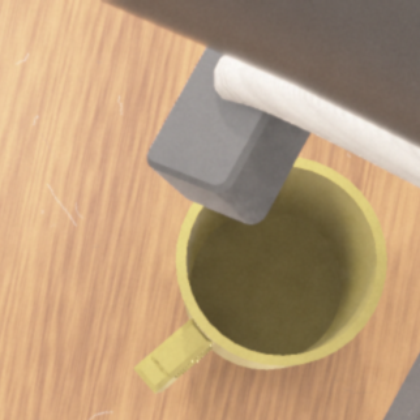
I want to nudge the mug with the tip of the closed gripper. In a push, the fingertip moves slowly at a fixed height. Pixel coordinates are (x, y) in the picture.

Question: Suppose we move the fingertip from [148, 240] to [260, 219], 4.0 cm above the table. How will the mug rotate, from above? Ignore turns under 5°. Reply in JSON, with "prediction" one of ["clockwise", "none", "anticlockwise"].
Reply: {"prediction": "clockwise"}
